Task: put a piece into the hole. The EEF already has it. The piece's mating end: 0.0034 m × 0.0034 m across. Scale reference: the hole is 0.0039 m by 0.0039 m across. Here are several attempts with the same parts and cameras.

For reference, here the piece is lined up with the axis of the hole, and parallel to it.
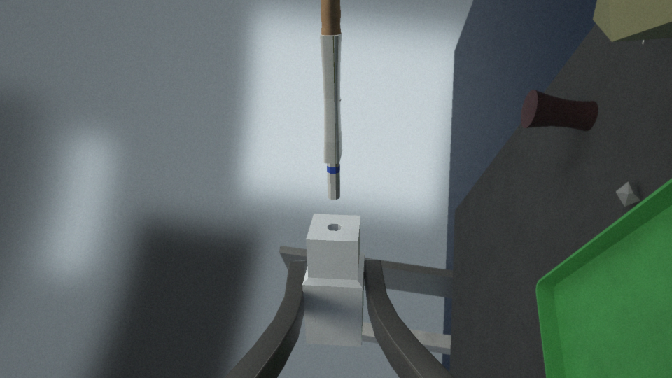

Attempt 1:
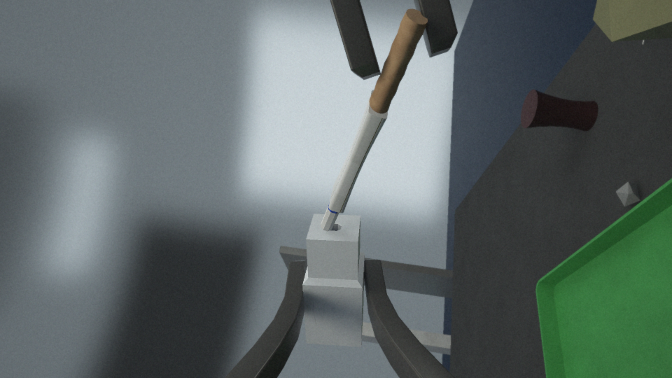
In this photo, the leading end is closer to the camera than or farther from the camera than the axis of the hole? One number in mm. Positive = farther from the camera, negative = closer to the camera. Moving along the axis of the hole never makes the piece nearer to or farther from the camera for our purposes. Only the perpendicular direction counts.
-1.1

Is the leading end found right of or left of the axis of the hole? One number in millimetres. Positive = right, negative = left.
-2.4

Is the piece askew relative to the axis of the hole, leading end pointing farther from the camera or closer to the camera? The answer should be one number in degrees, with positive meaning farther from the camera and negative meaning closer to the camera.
19
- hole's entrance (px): (334,226)
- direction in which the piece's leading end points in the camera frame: [-0.29, 0.67, 0.68]

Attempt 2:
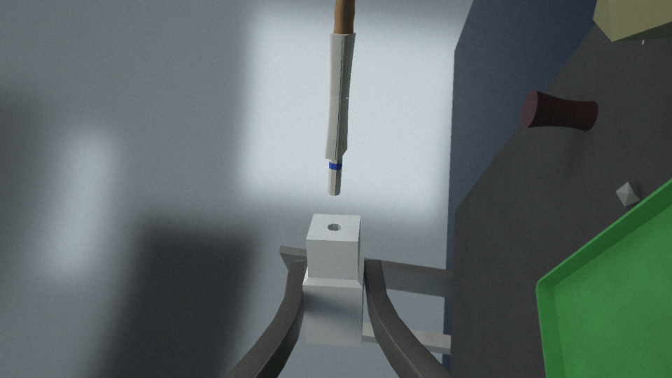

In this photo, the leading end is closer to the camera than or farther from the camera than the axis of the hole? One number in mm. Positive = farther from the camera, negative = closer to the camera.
2.4

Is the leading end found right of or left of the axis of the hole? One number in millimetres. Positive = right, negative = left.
0.0

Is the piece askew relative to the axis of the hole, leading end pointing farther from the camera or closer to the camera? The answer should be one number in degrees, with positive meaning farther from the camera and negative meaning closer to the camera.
0
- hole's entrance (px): (334,226)
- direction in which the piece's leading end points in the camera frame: [-0.06, 0.89, 0.45]

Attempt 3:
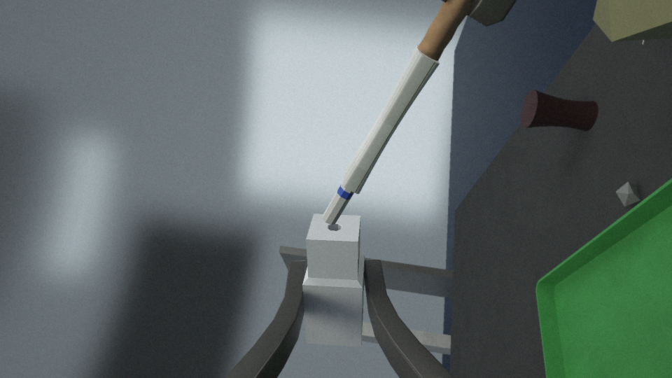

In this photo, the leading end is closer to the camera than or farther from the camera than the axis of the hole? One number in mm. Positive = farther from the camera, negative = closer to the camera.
-17.6

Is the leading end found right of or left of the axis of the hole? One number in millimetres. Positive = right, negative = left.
-1.5

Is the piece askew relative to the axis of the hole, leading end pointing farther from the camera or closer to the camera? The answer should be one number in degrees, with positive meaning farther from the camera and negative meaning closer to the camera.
6
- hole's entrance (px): (334,226)
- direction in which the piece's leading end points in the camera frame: [-0.44, 0.76, 0.48]

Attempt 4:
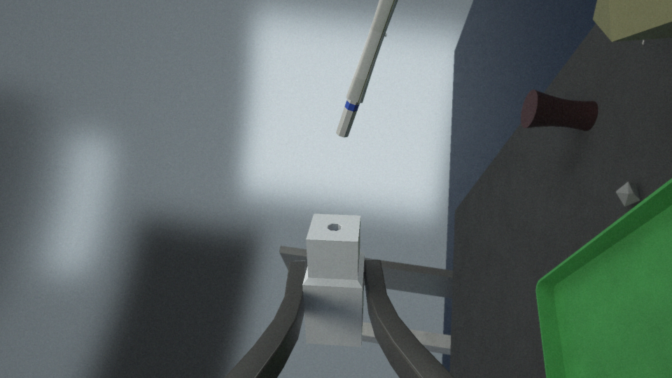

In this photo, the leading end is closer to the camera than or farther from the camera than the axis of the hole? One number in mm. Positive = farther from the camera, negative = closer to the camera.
2.0

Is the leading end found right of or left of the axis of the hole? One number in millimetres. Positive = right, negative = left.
2.4

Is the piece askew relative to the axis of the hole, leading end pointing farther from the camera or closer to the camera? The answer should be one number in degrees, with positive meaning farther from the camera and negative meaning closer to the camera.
13
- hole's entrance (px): (334,226)
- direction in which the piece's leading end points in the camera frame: [-0.28, 0.73, 0.62]

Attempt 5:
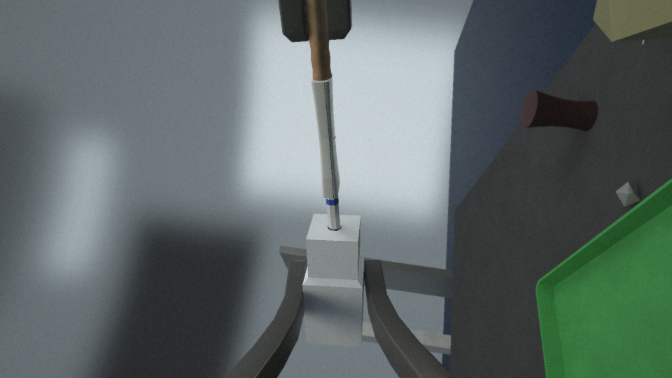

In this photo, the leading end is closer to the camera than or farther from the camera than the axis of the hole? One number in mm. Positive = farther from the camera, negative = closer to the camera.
0.0

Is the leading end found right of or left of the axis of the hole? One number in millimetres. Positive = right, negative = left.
0.0

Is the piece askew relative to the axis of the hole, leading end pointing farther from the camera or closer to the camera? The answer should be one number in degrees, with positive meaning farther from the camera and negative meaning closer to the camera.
2
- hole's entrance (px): (334,226)
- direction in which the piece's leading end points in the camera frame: [0.07, 0.88, 0.48]

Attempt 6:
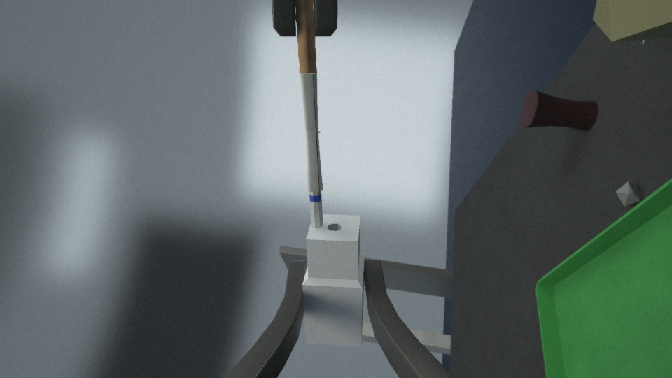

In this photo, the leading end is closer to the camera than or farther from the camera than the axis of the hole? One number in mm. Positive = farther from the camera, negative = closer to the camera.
0.7

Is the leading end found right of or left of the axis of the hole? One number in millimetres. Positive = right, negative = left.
-5.0

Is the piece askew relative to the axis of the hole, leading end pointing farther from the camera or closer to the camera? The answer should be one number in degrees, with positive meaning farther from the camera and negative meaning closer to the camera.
-7
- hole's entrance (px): (334,226)
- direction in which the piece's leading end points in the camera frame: [0.04, 0.94, 0.34]

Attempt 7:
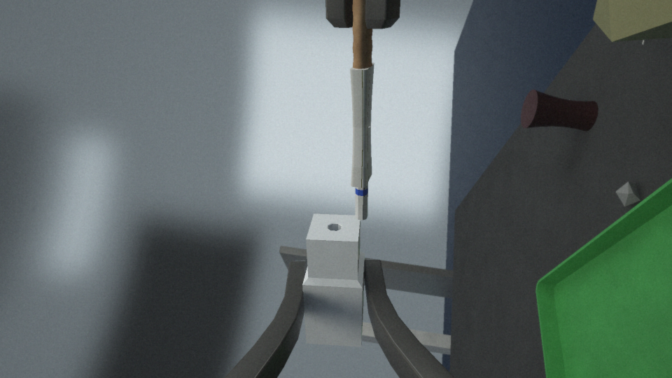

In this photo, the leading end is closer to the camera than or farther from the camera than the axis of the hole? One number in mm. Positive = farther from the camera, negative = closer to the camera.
1.6

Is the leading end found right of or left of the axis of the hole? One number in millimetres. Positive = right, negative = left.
7.9

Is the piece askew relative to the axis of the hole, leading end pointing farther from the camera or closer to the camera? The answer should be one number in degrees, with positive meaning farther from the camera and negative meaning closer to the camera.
1
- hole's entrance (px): (334,226)
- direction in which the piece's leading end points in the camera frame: [0.02, 0.89, 0.46]
